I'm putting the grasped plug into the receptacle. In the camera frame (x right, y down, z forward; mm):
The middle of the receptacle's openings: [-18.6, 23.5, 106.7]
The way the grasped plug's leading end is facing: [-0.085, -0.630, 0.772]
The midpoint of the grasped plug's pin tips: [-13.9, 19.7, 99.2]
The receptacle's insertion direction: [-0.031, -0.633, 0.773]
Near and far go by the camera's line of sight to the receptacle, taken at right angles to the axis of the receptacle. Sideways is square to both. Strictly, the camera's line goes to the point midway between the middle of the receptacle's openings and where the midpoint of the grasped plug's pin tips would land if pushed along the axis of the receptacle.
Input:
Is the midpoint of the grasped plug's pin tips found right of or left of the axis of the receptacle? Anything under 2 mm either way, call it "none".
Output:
right
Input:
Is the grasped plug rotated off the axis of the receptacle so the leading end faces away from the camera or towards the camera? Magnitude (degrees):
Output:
1° away
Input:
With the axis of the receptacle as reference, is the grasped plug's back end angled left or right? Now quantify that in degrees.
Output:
3° right
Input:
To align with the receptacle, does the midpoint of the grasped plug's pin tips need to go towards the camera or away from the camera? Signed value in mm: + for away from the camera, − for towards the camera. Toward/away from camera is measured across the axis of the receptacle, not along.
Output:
8.4
